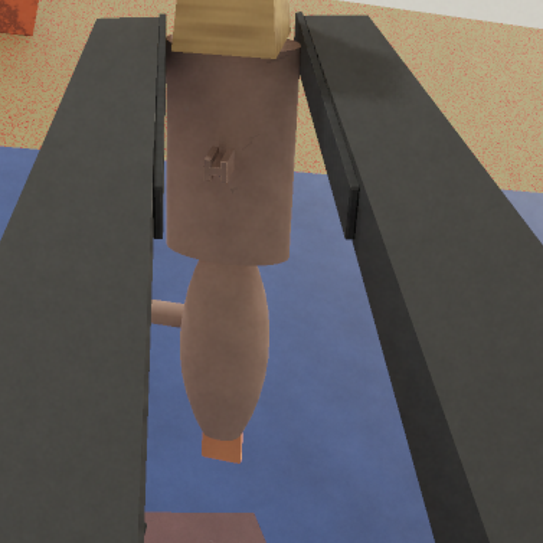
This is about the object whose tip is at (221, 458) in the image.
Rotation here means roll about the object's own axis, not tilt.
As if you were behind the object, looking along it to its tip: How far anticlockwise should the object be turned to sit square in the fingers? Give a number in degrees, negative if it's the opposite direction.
15

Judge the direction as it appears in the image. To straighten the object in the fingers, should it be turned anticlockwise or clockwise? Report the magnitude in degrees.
anticlockwise, 15°

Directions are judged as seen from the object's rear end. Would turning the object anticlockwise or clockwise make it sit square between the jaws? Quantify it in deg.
anticlockwise, 15°

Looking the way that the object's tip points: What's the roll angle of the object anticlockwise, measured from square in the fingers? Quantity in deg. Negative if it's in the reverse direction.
-15
